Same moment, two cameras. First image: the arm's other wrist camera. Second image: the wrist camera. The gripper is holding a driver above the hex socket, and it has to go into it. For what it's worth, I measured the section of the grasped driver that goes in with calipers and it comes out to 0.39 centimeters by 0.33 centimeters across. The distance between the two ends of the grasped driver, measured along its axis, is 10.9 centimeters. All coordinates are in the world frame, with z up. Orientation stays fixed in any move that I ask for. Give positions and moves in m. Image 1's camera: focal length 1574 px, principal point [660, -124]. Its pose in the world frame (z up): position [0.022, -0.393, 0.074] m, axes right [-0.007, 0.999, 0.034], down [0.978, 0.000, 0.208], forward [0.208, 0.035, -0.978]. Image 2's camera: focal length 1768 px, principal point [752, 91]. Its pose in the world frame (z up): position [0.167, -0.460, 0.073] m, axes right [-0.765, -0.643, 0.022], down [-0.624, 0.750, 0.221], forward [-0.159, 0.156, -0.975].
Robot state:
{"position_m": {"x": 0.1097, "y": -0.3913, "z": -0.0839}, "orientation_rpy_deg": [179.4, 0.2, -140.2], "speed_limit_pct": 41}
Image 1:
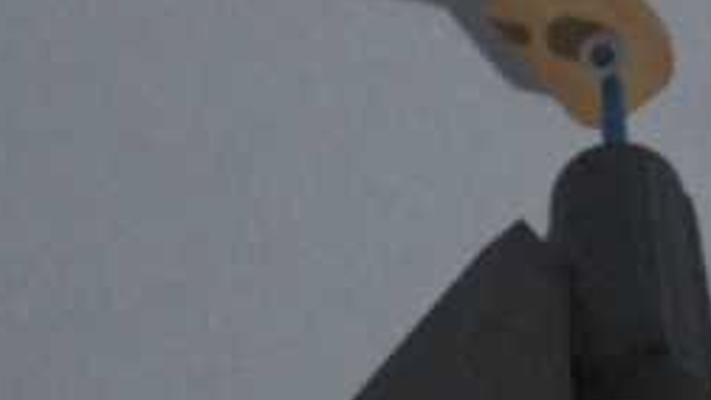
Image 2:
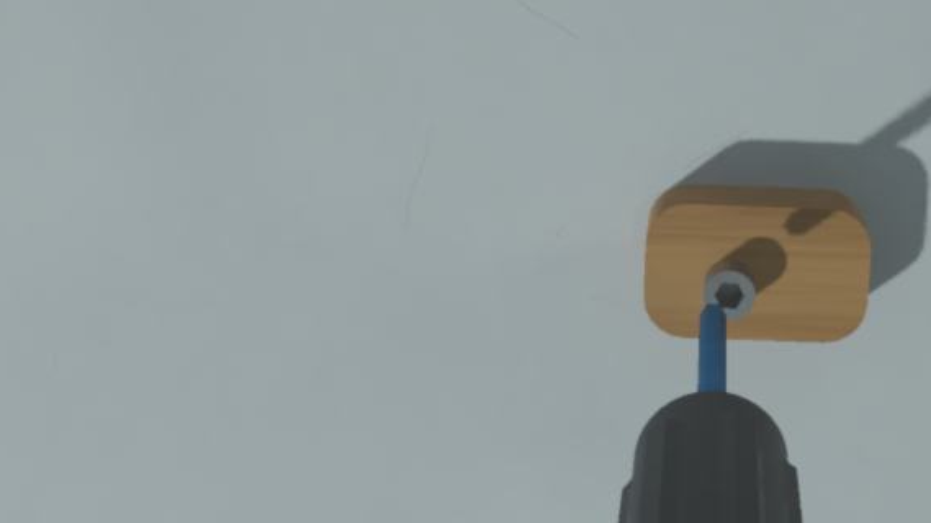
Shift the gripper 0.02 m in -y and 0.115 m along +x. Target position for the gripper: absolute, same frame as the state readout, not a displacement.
{"x": 0.2247, "y": -0.4113, "z": -0.0839}

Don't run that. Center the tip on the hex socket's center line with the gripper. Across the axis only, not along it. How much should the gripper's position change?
{"x": -0.0020, "y": -0.0015, "z": 0.0000}
